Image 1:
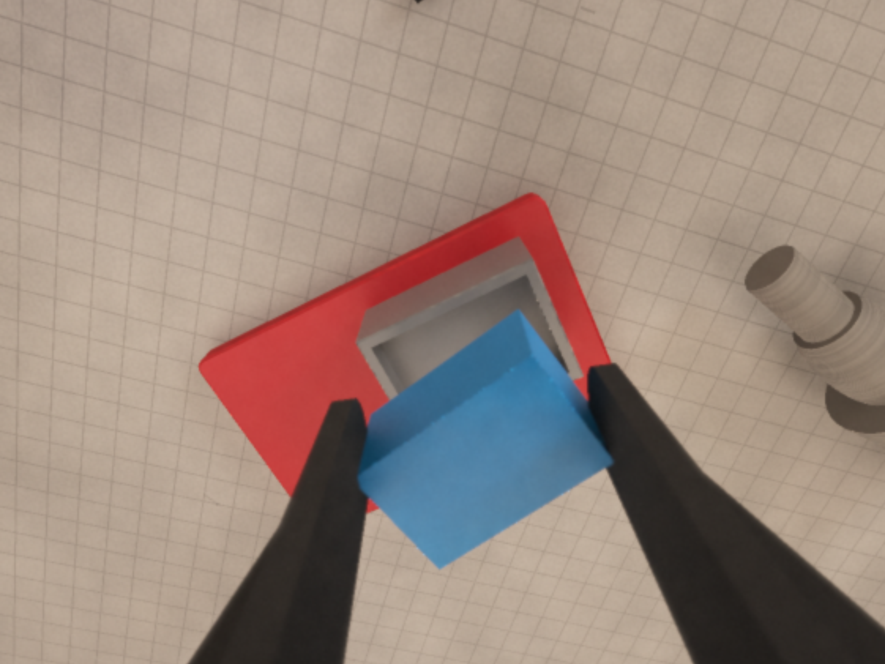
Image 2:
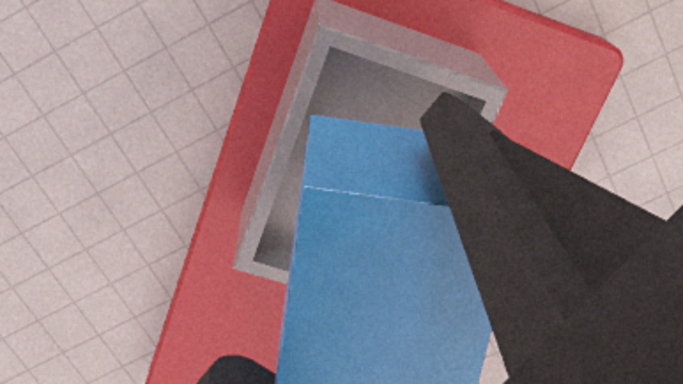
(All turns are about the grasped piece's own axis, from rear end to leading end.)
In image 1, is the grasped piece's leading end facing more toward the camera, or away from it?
Away

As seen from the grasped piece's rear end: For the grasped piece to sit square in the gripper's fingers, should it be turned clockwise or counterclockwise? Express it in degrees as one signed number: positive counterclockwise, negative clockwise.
-30
